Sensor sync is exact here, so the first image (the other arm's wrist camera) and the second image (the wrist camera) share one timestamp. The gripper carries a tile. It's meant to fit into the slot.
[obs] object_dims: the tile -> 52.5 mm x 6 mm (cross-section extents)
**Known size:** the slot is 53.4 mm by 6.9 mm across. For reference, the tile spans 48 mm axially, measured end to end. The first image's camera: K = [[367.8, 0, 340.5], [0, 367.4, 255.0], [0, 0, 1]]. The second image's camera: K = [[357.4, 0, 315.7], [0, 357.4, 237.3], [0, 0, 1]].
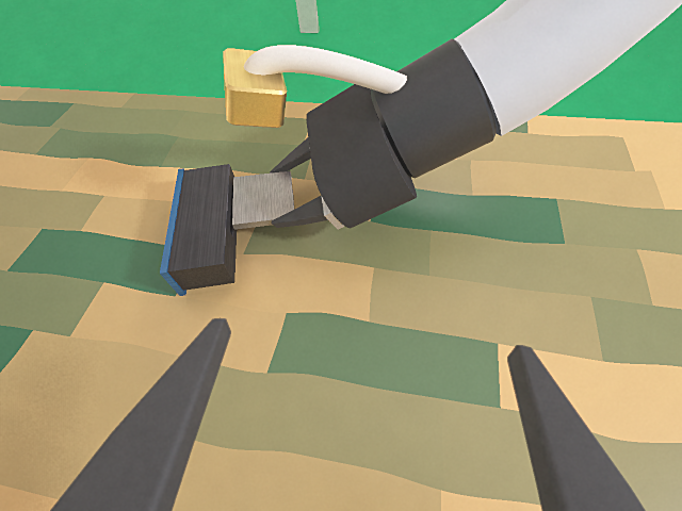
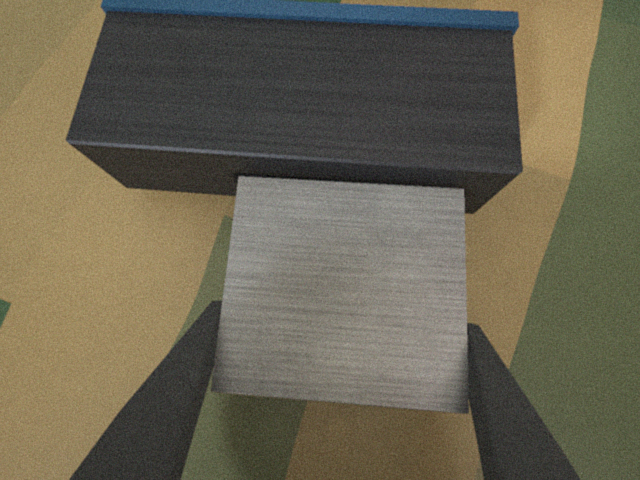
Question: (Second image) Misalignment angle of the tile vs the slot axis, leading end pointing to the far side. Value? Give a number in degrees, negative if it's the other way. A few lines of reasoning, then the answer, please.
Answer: If it were straight, the tile would be seen about 65° from end-on
It's seen about 69° from end-on
Its tail end leans 69 - 65 = 4° to the far side, so its leading end points to the near side
So: -4
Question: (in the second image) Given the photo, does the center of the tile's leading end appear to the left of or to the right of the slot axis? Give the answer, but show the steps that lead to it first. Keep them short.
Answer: Leading end at [348, 186], slot at [339, 186]
Gap along the axis ≈ 2.0 mm
Pushed straight in, it lands at [349, 179]
Its miss has a component of 9.7 px right
Scale that way ≈ 4.01 px/mm
Offset = 9.7 / 4.01 = 2.4 mm
So: right
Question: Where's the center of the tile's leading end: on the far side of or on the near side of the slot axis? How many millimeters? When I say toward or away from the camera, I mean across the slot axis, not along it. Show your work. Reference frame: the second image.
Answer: The second image: leading end at [348, 186], slot at [339, 186]
The first image: leading end at [233, 202], slot at [233, 208]
Let g be the gap along the axis, d the offset away from the second image's camera, and s the offset to the right in the second image
s ≈ 2.4 mm
In the second image it looks -0.2 mm out along the axis: 0.91 g + 0.41 d - 0.01 s = -0.2
In the first image it looks -5.1 mm across the axis (down is positive): 0.69 d - 0.73 s = -5.1
Solving: g = 2.0 mm, d = -4.9 mm
So: 4.9 mm to the near side
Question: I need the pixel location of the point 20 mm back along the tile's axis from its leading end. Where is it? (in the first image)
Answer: [258, 199]
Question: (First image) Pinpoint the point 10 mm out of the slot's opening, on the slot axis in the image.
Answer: [245, 207]
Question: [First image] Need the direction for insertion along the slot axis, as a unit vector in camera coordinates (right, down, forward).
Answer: [-0.99, 0.14, -0.02]
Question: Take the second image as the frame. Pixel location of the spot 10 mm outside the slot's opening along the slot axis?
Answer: [336, 223]
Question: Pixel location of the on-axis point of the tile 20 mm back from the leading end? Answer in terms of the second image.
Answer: [344, 268]
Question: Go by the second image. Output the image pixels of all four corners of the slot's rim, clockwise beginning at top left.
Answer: [233, 173], [449, 188], [440, 199], [239, 185]
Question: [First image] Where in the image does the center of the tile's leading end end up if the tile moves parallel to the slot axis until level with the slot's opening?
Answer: [231, 202]
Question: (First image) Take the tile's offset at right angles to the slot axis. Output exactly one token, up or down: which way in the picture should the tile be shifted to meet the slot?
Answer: down
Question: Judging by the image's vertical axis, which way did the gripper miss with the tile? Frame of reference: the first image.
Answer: Up
